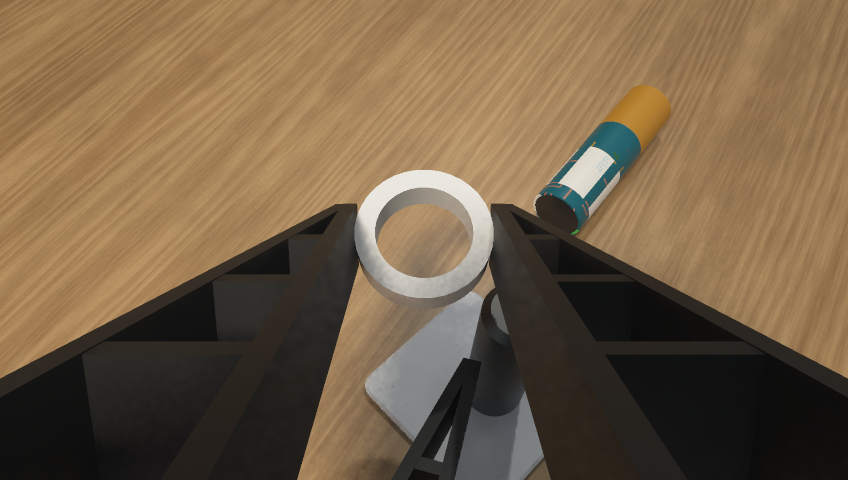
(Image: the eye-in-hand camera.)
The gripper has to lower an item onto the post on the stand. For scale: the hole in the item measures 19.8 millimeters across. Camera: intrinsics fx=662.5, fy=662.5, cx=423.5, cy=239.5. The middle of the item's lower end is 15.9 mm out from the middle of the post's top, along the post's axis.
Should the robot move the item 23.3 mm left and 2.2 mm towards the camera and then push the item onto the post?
Not yet. That move goes the wrong way. Tilt the item's tail end 10 degrees away from the camera, pivoting on its lower end. Move the item 23.3 mm right and 2.2 mm towards the camera. Then push it straight on.
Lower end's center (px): [423, 246]
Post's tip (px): [519, 310]
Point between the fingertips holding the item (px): [424, 235]
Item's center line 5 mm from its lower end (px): [424, 237]
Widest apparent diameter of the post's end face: 59 px
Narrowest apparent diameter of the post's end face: 51 px
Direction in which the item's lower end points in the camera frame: [-0.01, 0.38, 0.92]
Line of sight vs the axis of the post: 28 degrees
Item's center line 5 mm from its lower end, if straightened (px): [424, 233]
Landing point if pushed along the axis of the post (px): [421, 282]
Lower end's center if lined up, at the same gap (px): [531, 276]
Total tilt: 10 degrees
